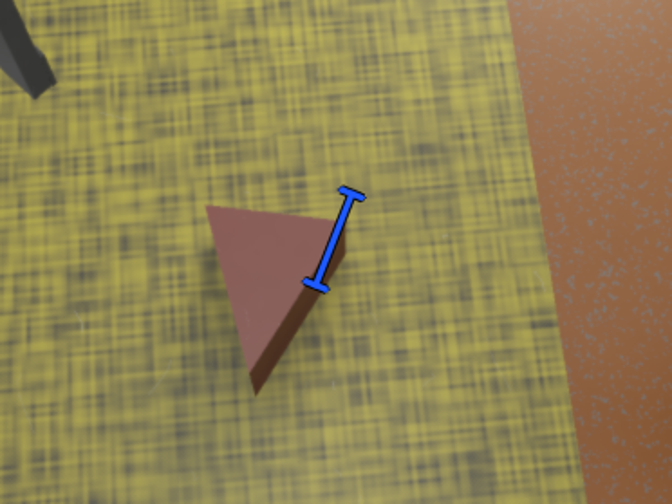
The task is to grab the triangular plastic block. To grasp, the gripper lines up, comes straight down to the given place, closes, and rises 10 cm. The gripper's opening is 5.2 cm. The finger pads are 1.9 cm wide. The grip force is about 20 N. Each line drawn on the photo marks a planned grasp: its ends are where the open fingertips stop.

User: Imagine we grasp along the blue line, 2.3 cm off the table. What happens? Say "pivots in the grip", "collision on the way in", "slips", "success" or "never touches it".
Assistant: collision on the way in
